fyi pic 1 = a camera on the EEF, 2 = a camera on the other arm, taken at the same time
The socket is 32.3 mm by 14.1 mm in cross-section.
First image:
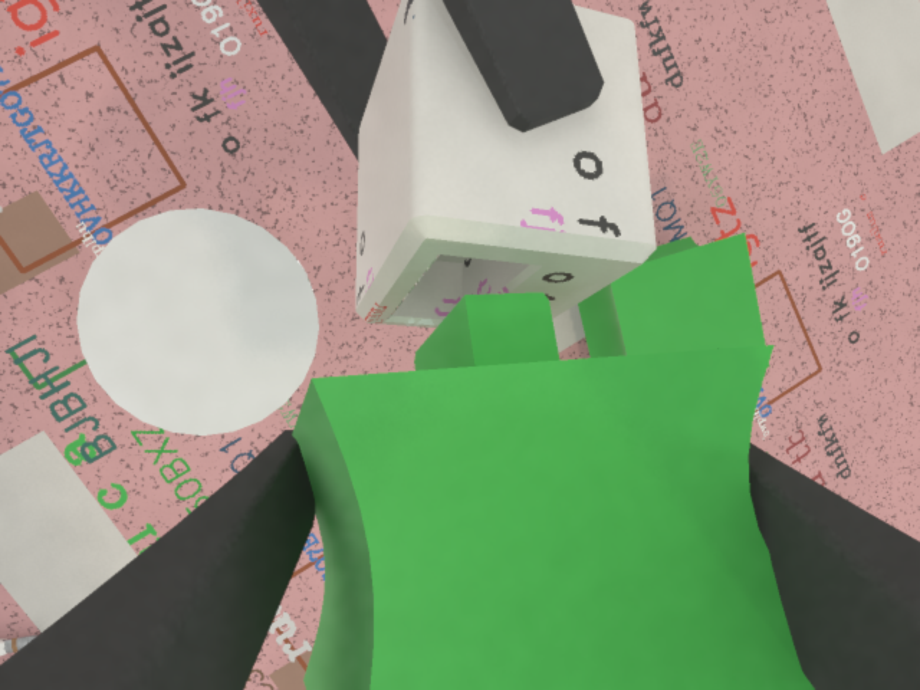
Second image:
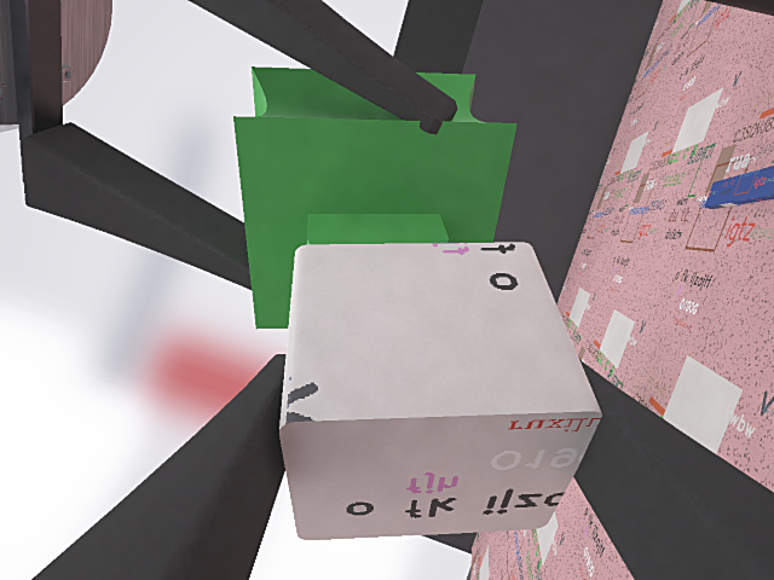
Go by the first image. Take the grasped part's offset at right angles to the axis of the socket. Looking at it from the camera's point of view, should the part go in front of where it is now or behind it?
behind
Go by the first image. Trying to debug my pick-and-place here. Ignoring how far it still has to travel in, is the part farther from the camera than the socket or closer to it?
Closer
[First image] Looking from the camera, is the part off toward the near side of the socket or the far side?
Near side
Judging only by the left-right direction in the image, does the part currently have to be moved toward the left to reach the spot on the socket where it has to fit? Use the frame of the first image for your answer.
Yes
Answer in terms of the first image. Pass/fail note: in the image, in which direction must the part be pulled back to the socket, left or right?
Left
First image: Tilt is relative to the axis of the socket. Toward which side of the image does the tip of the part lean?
Left
